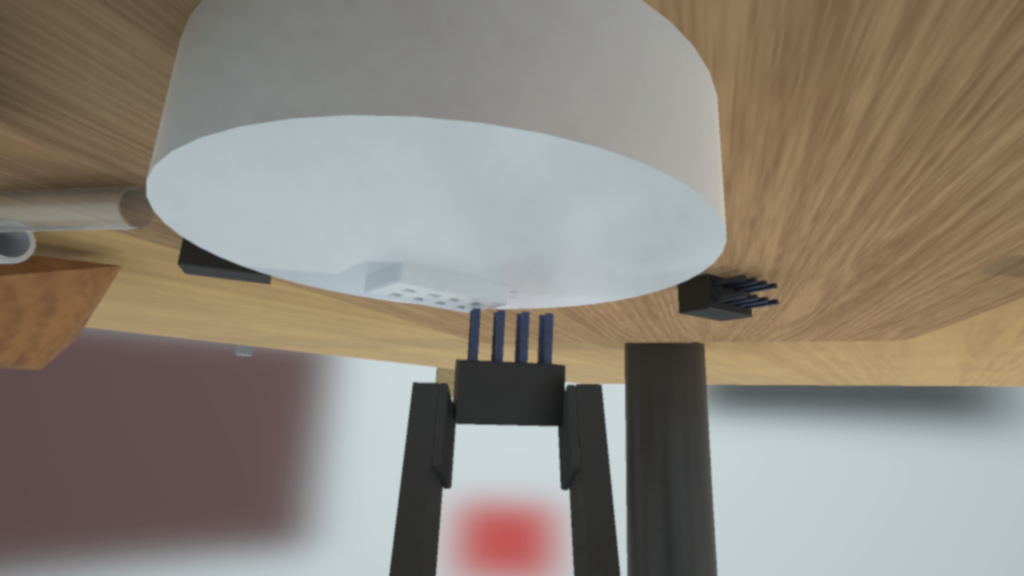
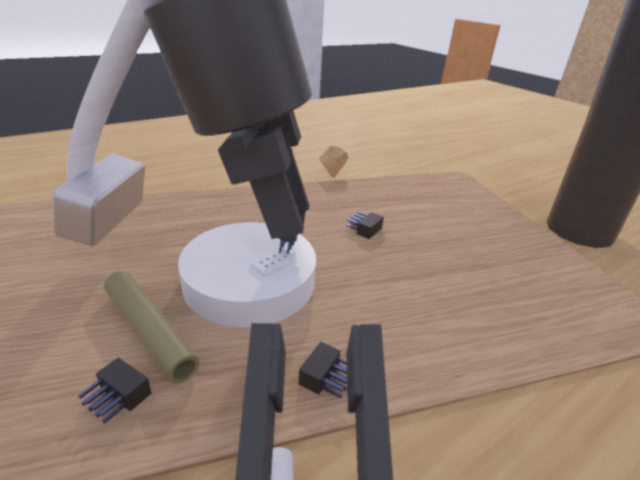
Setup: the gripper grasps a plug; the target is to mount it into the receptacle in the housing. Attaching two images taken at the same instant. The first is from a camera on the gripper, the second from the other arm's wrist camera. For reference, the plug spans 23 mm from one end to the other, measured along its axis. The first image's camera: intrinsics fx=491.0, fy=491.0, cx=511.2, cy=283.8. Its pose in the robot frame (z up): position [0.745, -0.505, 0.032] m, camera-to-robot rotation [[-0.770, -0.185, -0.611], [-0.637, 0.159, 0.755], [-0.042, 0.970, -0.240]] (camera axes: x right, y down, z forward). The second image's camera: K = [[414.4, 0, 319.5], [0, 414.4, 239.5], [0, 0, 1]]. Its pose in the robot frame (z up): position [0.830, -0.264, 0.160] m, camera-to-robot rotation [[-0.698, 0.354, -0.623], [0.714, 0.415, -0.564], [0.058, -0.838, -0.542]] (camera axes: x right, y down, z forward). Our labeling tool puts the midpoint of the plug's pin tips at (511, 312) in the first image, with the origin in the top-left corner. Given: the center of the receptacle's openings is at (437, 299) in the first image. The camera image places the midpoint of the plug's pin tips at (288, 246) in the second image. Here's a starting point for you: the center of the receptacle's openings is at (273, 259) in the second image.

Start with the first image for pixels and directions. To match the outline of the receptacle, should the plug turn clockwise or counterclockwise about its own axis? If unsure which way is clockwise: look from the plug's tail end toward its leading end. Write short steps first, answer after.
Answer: Across its leading end, its midline runs from (471, 309) to (549, 314)
Matched to the receptacle, that would run from (478, 308) to (540, 315)
So it's rolled about 29° counterclockwise
Final answer: clockwise
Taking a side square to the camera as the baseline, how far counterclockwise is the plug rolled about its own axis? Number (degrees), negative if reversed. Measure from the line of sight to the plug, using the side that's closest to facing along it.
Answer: -10
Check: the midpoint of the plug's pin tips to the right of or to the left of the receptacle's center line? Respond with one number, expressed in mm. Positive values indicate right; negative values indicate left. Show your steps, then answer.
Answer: Leading end at (511, 312), receptacle at (437, 299)
Gap along the axis ≈ 0.6 mm
Pushed straight in, it lands at (511, 309)
Its miss has a component of 74.0 px right
Scale that way ≈ 4.89 px/mm
Offset = 74.0 / 4.89 = 15.1 mm
Final answer: 15.1
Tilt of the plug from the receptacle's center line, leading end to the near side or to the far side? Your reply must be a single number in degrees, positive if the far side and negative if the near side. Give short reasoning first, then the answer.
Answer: If it were straight, the plug would be seen about 79° from end-on
It's seen about 85° from end-on
Its tail end leans 85 - 79 = 6° to the far side, so its leading end points to the near side
Final answer: -6
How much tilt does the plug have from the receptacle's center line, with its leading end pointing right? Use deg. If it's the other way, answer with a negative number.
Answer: 0
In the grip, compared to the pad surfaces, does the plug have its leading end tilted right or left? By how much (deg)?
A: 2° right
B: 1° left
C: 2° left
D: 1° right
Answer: A
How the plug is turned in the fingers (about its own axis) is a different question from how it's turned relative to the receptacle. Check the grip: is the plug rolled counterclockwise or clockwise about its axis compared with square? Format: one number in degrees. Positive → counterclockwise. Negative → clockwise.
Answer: -10
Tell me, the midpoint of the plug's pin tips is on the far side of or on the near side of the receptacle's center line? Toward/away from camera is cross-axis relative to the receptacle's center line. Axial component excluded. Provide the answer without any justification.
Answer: far side
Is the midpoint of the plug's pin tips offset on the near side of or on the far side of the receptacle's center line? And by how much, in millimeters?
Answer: 5.5 mm to the far side
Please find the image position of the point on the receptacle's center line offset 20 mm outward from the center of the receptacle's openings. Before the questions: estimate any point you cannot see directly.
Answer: (429, 403)
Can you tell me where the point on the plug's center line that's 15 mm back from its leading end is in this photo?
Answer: (507, 384)
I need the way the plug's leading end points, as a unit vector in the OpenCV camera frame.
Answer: [0.05, -0.99, 0.14]
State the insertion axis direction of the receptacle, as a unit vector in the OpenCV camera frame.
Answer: [0.04, -0.97, 0.24]
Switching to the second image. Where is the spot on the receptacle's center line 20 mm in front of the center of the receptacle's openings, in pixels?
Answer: (273, 231)
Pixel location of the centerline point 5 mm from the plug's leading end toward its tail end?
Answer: (289, 239)
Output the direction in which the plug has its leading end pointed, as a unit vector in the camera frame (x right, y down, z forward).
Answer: [-0.16, 0.82, 0.55]
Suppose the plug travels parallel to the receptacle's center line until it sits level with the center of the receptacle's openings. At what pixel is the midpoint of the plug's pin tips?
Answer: (288, 246)
